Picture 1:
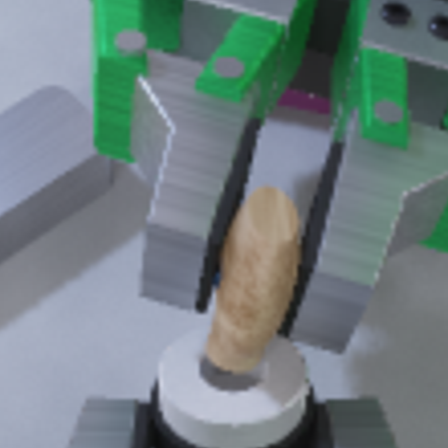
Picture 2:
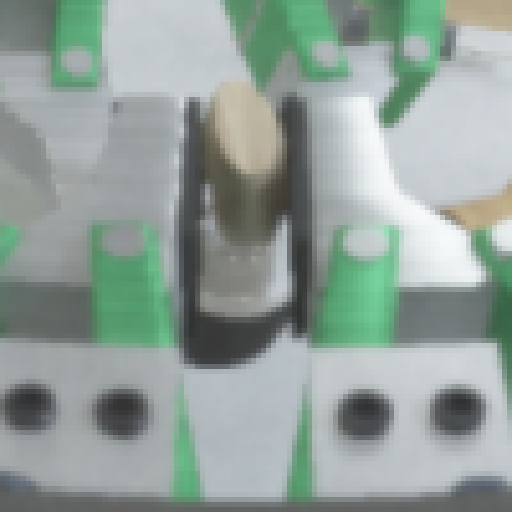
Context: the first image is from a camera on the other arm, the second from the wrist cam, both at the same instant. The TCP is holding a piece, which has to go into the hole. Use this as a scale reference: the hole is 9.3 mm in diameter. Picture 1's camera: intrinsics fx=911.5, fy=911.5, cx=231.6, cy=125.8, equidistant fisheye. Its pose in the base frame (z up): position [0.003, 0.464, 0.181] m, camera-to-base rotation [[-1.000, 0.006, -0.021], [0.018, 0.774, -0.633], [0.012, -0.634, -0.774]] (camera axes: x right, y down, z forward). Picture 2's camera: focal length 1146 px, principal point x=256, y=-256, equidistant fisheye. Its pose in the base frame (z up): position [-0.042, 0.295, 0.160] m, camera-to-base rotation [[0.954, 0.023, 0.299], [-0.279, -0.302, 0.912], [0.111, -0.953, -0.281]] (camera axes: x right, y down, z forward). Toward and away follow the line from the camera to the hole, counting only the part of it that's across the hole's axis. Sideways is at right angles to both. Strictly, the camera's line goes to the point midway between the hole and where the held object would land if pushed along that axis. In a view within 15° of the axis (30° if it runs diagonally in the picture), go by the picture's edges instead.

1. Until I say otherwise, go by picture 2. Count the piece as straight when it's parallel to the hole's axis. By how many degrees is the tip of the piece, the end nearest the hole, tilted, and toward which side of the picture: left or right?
10° to the right
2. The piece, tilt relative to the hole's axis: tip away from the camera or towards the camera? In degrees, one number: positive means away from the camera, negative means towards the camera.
6
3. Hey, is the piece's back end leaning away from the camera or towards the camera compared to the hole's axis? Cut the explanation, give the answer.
Towards
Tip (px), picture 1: x=233, y=353
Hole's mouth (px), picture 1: x=233, y=368
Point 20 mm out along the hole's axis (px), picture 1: x=233, y=260
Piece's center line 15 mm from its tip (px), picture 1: x=256, y=274
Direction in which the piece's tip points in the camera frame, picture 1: [-0.21, 0.86, 0.47]
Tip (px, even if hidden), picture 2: x=244, y=219
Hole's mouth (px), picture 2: x=240, y=226
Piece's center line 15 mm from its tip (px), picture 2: x=244, y=167
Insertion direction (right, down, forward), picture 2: [-0.21, 0.76, 0.61]
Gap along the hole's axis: 3 mm
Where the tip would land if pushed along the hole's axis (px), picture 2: x=240, y=228
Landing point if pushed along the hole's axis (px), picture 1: x=233, y=366
